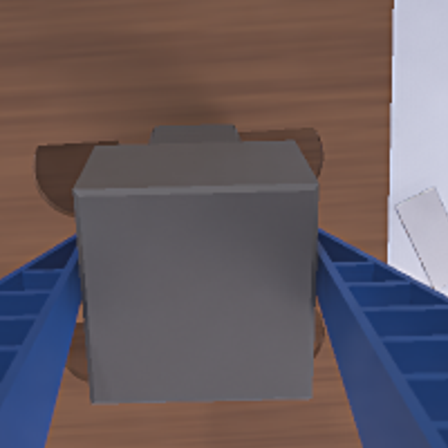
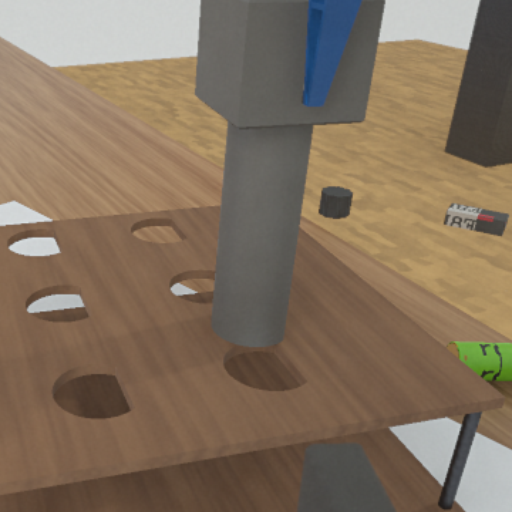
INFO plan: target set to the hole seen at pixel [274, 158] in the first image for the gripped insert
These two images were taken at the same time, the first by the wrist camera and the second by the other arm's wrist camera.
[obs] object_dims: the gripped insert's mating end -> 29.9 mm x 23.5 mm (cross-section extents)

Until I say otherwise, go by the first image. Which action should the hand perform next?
Roll the gripped insert 2° counterclockwise, as seen from its back end. Move the gripped insert 25.3 mm right and 2.5 mm toward the bottom of the picture. Then slide it straight in.
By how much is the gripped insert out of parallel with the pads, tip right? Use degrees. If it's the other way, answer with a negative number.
0
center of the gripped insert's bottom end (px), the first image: (195,151)
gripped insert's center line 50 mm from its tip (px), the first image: (196,194)
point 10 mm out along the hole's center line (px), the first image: (277,166)
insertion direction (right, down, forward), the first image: [0.00, -0.36, 0.93]
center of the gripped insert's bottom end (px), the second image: (249,326)
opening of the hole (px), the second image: (267,365)
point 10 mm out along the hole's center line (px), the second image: (270,341)
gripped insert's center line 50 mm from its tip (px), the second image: (263,205)
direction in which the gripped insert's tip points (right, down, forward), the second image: [-0.01, 0.88, 0.48]
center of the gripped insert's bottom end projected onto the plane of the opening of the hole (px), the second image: (249,328)
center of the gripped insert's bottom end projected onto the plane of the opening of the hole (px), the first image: (194,151)
